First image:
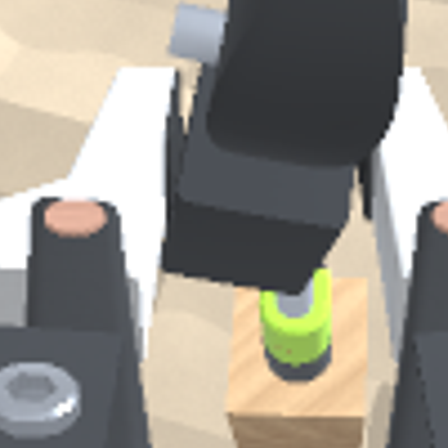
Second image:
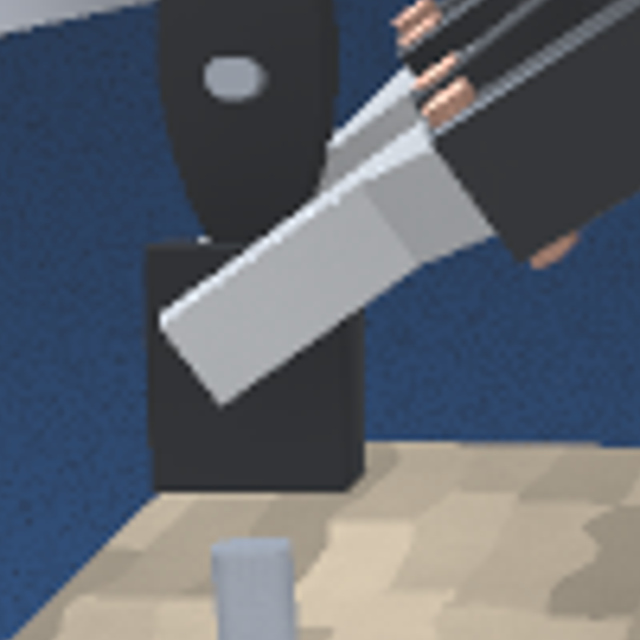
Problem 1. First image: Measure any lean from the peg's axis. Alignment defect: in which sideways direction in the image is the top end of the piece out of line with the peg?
Right

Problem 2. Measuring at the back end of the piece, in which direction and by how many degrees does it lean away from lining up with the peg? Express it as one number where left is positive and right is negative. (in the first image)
-11°

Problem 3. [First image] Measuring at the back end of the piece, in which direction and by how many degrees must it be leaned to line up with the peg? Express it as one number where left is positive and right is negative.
+11°

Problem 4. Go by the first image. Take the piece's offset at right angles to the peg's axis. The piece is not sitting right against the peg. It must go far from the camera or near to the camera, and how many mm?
Far from the camera, by 1.1 mm.

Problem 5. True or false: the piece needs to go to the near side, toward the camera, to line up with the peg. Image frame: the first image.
False

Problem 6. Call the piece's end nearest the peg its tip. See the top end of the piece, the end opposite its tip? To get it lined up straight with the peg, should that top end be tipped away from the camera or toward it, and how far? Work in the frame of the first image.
Away from the camera, 4 degrees.

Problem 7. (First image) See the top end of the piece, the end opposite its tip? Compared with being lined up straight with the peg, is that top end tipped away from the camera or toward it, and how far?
Toward the camera, 4 degrees.

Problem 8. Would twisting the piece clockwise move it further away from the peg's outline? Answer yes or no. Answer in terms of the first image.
Yes

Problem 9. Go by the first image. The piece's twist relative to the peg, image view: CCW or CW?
CW

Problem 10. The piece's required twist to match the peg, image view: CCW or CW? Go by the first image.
CCW

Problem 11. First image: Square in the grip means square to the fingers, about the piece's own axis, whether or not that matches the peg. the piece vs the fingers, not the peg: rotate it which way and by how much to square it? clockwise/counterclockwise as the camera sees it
counterclockwise, 8°

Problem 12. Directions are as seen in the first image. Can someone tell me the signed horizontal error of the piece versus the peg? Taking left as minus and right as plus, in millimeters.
-5.0 mm

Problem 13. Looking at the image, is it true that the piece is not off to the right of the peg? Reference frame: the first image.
Yes
